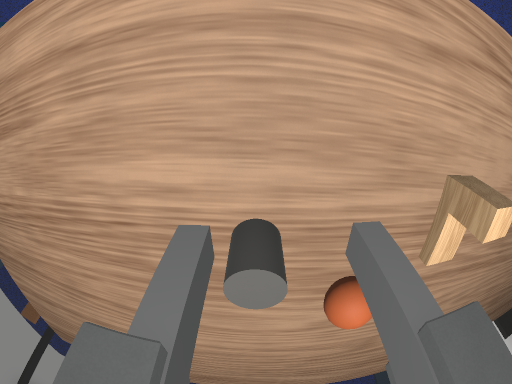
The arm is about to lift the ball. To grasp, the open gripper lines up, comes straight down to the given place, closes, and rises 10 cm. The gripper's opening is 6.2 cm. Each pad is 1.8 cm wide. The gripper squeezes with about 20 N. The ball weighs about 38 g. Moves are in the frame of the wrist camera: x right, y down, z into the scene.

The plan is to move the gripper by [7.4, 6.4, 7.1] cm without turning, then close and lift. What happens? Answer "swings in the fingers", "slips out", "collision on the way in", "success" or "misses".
success

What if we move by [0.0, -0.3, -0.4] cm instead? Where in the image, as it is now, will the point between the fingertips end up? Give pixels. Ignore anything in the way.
[284, 236]

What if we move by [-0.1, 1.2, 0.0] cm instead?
[280, 266]

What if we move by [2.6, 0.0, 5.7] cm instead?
[309, 222]

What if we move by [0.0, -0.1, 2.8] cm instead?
[276, 229]

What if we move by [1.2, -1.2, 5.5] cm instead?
[291, 205]

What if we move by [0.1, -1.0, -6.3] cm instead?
[337, 267]

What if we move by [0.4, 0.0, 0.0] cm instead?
[292, 241]

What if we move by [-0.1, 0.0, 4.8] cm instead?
[271, 225]
